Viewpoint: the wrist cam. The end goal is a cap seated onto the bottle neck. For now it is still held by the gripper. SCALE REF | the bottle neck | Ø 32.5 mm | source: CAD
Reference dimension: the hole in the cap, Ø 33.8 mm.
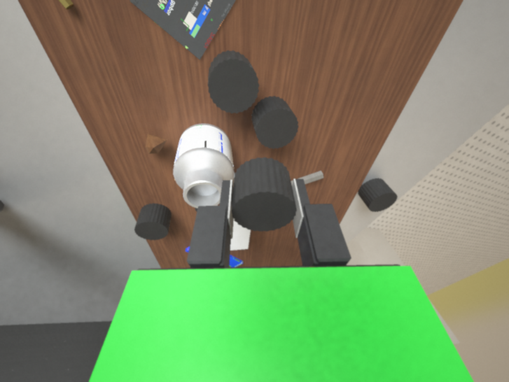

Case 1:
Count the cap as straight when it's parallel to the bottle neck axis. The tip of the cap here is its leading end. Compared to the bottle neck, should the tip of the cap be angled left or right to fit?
Left.
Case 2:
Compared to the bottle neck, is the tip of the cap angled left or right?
Right.
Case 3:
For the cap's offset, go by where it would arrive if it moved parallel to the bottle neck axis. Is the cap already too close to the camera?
Yes
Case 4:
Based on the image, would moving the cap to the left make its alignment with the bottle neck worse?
No
